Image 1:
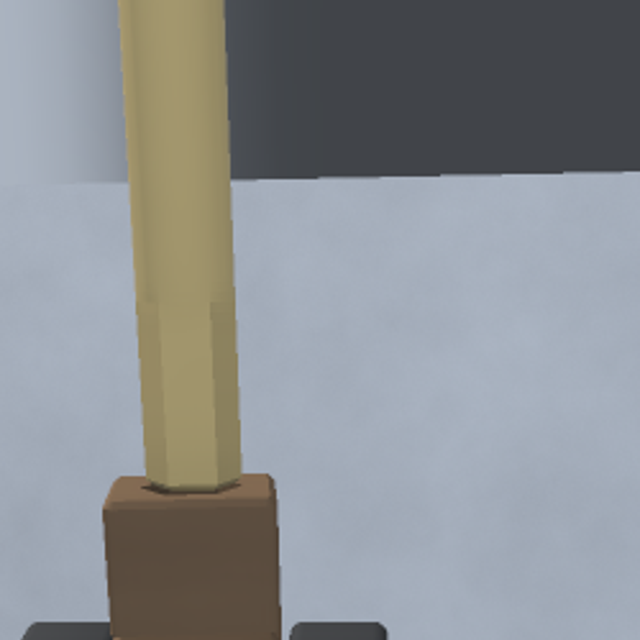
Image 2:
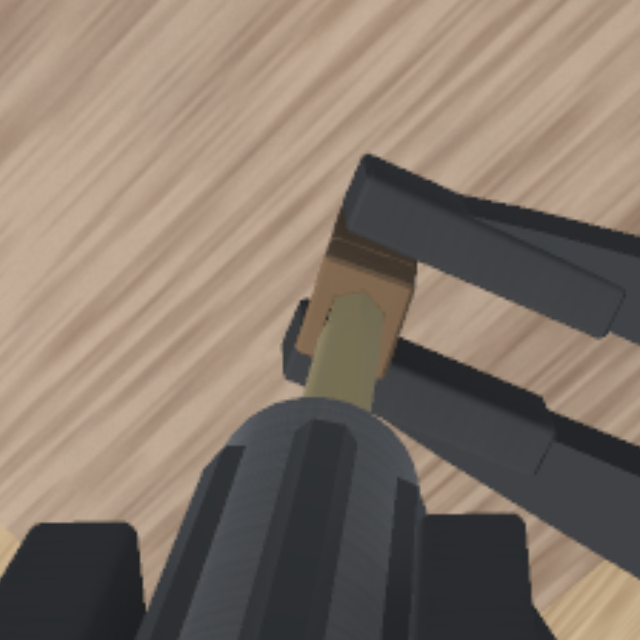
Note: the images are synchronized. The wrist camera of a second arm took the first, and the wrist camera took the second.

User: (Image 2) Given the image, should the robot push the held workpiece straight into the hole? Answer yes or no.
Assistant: Yes. It's lined up and straight, so slide it straight in.
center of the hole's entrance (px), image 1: (191, 486)
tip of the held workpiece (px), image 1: (194, 483)
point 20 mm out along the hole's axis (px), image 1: (172, 104)
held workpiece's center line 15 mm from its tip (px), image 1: (180, 202)
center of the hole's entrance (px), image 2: (354, 319)
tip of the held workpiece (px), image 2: (355, 318)
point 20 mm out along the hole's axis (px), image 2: (340, 382)
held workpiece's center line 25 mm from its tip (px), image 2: (337, 399)
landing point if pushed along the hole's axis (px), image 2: (355, 317)
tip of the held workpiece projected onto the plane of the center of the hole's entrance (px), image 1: (194, 486)
